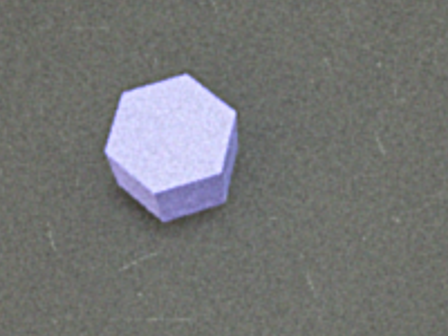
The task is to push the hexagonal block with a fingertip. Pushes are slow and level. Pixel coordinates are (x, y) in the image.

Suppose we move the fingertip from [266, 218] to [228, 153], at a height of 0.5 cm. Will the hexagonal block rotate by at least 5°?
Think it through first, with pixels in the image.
In the image, it goes mostly up.
The center of mass is at [174, 149]. Projected to the push's height, it's at [177, 159].
The push's line passes right of the center of mass.
Pushing up, right of the center of mass, turns it counterclockwise.
Answer: Yes.
